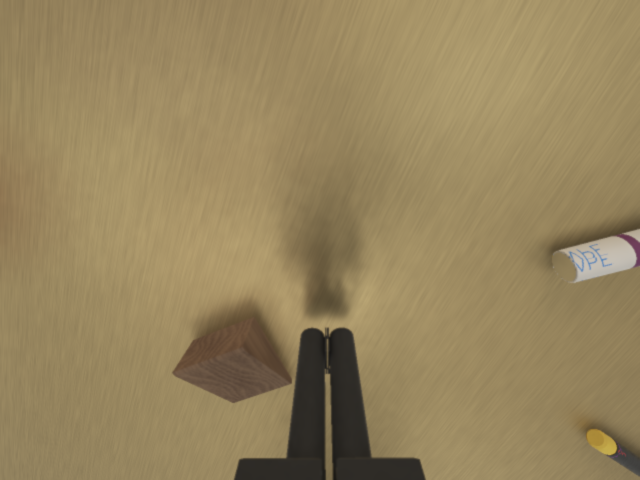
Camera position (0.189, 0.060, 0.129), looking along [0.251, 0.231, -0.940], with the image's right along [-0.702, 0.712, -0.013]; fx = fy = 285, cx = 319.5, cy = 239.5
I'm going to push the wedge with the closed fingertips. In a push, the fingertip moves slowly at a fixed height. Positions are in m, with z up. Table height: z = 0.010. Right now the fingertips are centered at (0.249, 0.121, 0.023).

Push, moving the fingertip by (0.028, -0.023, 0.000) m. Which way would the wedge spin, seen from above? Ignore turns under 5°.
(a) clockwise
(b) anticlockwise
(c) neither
b
